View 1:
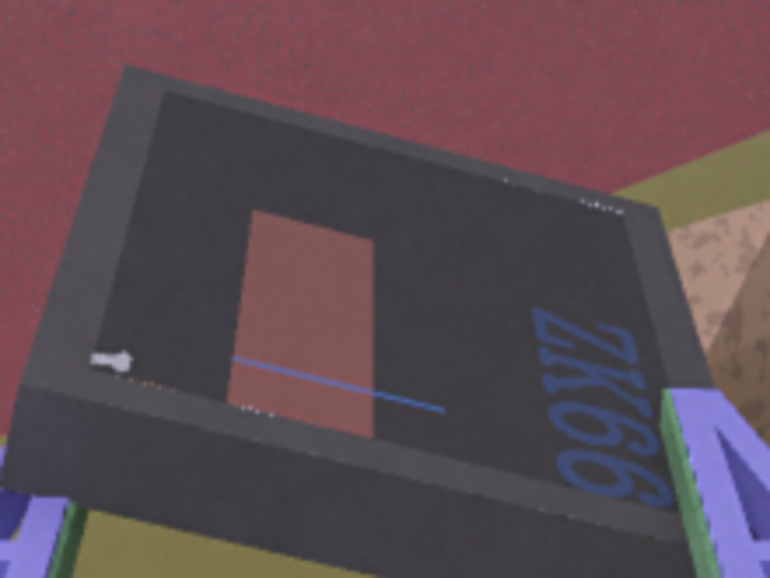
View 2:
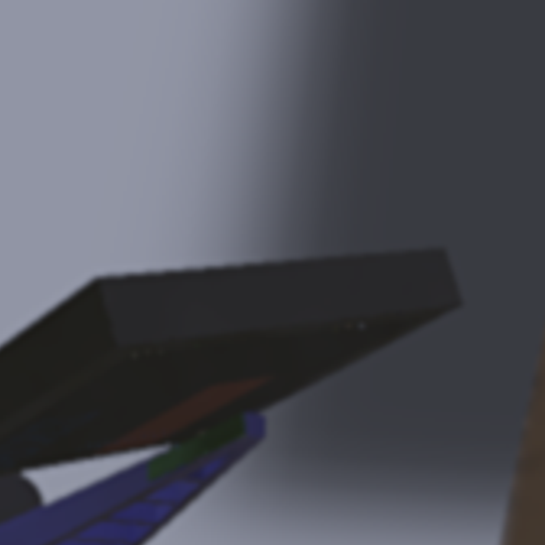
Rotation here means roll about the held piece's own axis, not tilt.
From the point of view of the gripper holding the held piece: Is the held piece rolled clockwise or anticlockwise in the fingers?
Clockwise

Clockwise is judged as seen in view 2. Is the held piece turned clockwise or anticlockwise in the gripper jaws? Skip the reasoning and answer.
Anticlockwise

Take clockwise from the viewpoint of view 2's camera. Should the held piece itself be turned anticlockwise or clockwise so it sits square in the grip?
Clockwise
